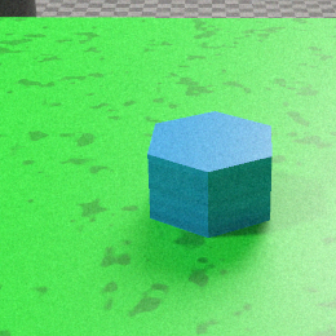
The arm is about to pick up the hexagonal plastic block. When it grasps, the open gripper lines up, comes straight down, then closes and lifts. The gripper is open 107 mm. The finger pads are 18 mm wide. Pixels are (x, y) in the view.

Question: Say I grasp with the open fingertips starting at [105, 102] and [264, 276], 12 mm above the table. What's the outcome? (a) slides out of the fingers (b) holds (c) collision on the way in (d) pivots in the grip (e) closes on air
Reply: b
